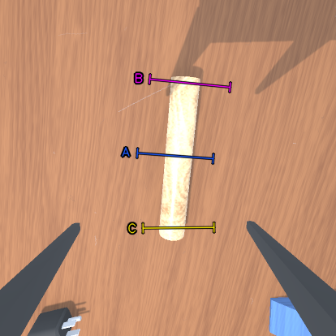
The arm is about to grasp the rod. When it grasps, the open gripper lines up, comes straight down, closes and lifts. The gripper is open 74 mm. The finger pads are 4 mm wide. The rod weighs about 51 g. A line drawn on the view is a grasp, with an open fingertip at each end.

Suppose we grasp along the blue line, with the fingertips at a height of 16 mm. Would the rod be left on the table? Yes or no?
No
